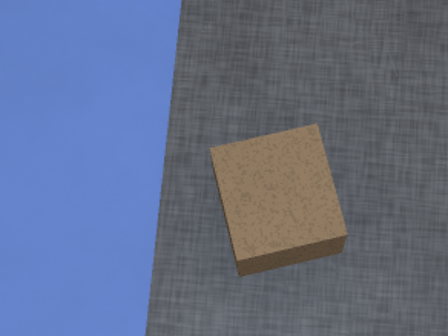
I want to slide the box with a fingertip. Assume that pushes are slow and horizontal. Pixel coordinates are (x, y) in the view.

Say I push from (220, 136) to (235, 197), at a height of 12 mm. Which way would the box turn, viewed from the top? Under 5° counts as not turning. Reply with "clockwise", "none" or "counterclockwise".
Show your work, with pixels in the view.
In the view, it goes mostly down.
The center of mass is at (277, 201). Projected to the push's height, it's at (277, 207).
The push's line passes left of the center of mass.
Pushing down, left of the center of mass, turns it counterclockwise.
Answer: counterclockwise
